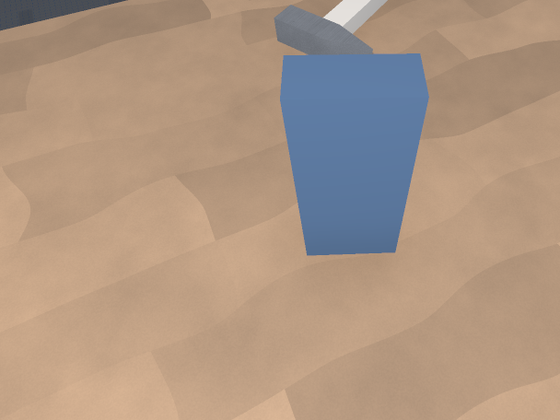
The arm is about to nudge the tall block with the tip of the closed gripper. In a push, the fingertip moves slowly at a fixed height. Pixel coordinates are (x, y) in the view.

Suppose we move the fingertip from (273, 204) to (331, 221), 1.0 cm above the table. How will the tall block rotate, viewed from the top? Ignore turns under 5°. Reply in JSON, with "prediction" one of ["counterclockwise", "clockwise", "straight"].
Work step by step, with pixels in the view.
In the view, it goes mostly right.
The center of mass is at (351, 175). Projected to the push's height, it's at (350, 227).
The push's line passes through the center of mass.
Pushing right, through the center of mass, slides it with almost no turn.
Answer: {"prediction": "straight"}
